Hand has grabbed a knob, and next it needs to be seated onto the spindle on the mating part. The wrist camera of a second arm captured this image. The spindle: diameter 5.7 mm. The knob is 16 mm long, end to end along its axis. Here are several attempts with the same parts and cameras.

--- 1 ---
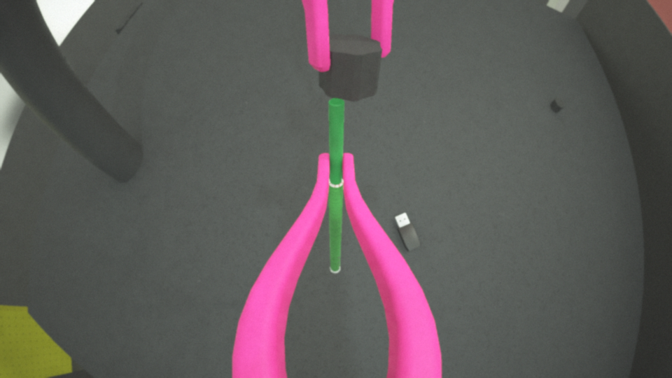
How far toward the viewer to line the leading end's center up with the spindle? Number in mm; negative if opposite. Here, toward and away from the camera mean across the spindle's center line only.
-1.5

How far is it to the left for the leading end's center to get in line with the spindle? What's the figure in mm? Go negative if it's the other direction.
3.9
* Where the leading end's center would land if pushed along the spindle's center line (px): [347, 103]
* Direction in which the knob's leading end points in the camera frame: [-0.04, 0.66, 0.75]

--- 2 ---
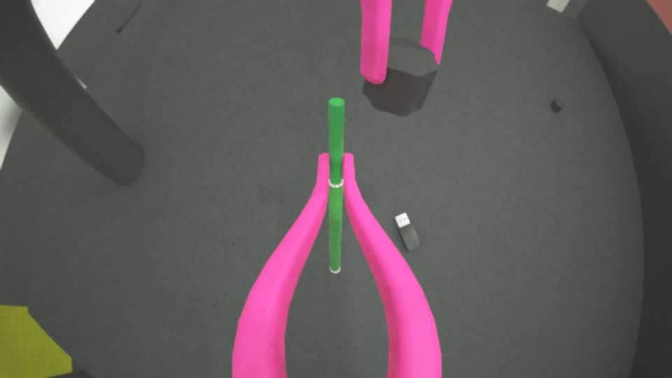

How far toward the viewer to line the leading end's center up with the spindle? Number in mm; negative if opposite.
-7.1

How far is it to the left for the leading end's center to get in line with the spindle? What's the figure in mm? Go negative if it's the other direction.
18.8
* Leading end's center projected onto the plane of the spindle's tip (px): [390, 116]
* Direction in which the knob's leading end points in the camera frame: [-0.08, 0.49, 0.87]

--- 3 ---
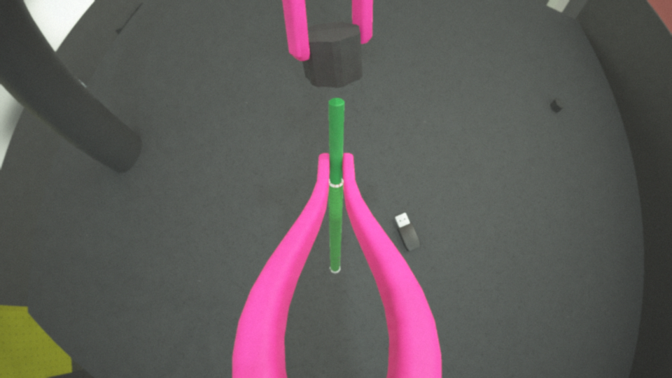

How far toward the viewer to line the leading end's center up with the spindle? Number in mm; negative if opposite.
1.3

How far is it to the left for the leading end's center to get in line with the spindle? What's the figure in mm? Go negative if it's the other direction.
-0.8
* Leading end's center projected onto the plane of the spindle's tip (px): [334, 99]
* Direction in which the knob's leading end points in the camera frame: [0.09, 0.62, 0.78]

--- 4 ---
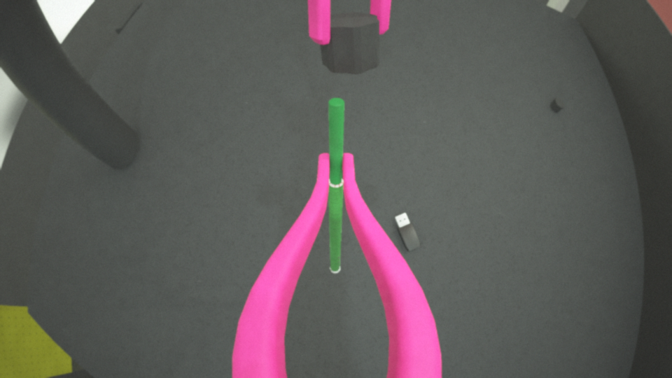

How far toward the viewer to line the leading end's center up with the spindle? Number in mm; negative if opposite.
4.7

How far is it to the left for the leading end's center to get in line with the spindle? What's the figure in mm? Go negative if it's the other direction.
4.8
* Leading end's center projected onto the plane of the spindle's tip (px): [350, 95]
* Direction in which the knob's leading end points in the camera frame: [0.08, 0.65, 0.76]

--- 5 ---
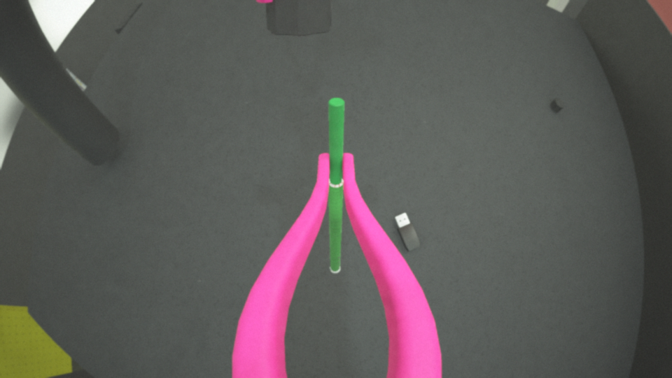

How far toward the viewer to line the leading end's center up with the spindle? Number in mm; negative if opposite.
-0.5

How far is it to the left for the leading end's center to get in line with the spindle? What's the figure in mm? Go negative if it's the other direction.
-11.4
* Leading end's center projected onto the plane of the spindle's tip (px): [304, 103]
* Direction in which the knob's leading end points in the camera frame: [-0.05, 0.70, 0.71]

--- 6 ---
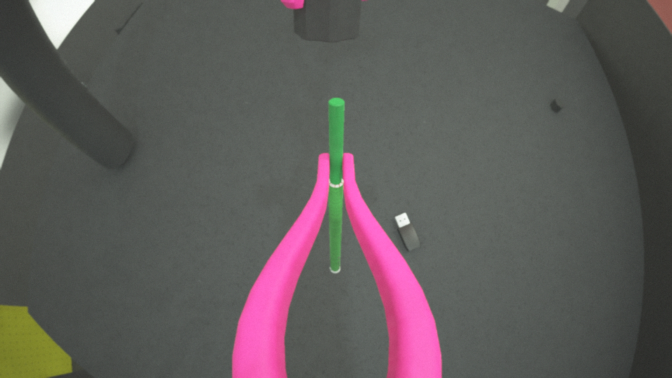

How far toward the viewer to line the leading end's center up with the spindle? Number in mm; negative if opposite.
-1.8

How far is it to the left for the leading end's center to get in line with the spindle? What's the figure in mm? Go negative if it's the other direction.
-3.0
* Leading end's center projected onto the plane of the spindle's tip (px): [327, 103]
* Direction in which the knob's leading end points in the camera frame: [-0.03, 0.66, 0.75]

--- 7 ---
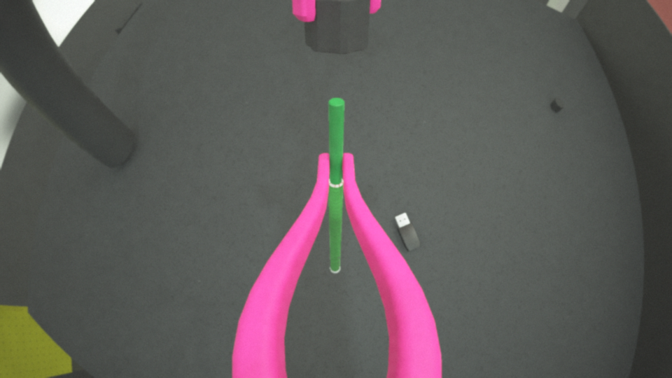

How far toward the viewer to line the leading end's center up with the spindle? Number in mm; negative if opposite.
0.0

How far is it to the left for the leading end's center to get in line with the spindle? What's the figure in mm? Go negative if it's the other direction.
0.0
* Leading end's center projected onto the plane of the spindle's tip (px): [336, 101]
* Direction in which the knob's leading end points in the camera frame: [-0.01, 0.67, 0.74]
